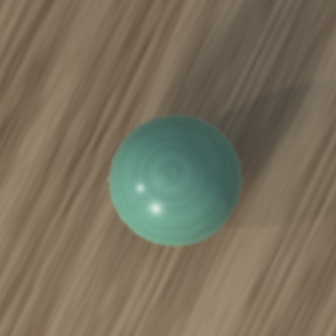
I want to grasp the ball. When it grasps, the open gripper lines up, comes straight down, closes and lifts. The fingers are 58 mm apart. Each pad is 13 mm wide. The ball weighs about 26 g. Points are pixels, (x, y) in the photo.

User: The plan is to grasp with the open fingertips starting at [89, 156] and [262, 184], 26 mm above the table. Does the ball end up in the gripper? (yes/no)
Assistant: yes
